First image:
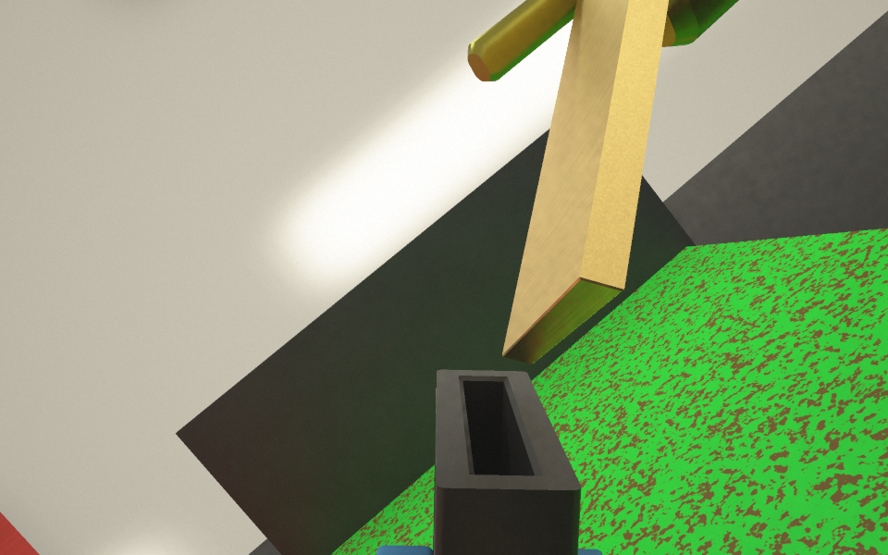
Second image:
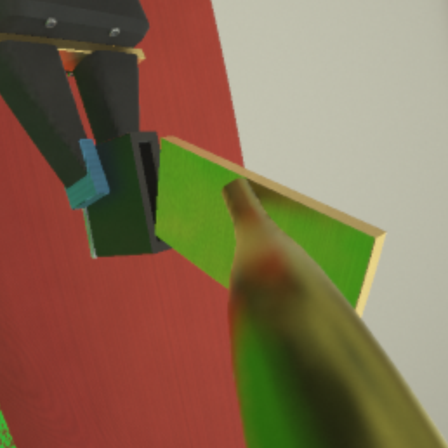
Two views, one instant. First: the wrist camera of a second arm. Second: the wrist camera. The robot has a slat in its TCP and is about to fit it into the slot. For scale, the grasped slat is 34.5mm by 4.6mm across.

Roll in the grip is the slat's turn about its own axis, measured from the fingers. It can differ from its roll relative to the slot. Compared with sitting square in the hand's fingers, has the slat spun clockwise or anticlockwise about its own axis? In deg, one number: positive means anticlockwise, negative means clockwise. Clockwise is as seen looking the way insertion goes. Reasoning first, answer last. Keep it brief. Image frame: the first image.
Across its tip, its midline runs from (533, 324) to (569, 334)
Square in the fingers, that would run from (538, 323) to (564, 336)
So it's rolled about 30° clockwise
So: -30
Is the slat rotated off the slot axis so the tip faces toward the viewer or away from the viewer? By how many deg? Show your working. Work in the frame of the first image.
If it were straight, the slat would be seen about 79° from end-on
It's seen about 108° from end-on
Its tail end leans 108 - 79 = 29° away from the viewer, so its tip points toward the viewer
So: toward, 29°
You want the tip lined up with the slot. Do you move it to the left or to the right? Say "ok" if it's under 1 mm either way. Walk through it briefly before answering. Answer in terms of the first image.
Tip at (551, 329), slot at (492, 415)
Gap along the axis ≈ 11.0 mm
Pushed straight in, it lands at (547, 417)
Its miss has a component of 55.8 px to the right
Scale that way ≈ 8.17 px/mm
Offset = 55.8 / 8.17 = 6.8 mm
So: left
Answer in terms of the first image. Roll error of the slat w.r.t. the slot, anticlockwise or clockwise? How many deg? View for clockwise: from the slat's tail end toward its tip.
anticlockwise, 4°
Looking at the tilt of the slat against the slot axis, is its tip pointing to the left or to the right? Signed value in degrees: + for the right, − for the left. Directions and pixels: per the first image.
-9
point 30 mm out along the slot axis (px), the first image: (500, 169)
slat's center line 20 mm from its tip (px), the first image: (578, 187)
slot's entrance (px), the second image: (154, 190)
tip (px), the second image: (163, 186)
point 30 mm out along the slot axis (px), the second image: (221, 176)
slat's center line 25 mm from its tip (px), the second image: (211, 215)
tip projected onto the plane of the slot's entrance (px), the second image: (141, 191)
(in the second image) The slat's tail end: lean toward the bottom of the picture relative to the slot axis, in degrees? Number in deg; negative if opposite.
27
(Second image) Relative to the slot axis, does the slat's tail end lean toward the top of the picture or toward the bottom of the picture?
down
